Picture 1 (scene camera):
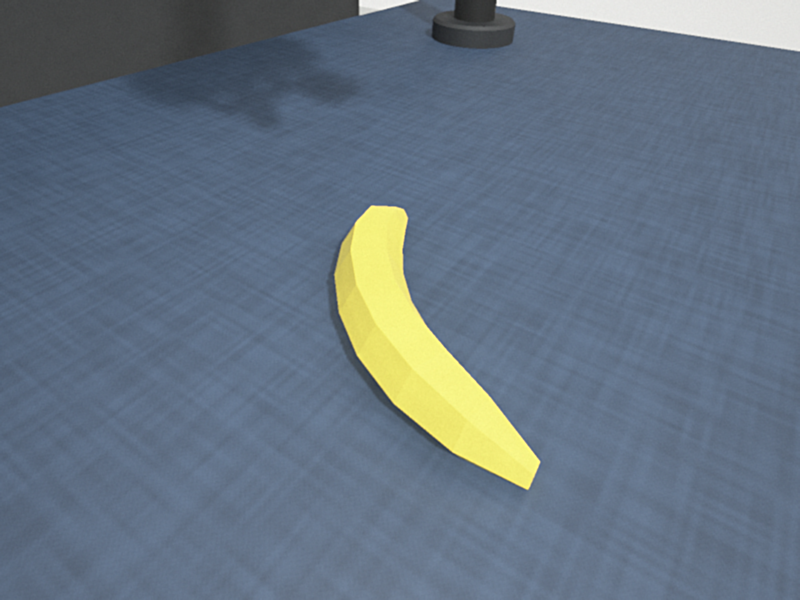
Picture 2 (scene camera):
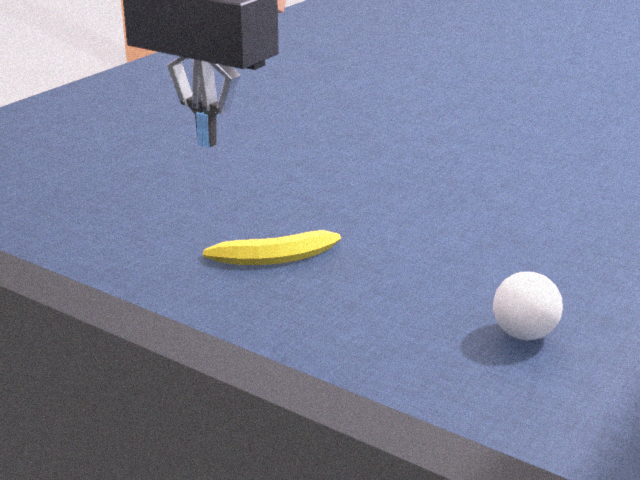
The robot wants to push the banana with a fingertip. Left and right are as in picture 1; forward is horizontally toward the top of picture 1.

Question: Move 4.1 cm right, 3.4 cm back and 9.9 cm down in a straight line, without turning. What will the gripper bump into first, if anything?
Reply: Nothing
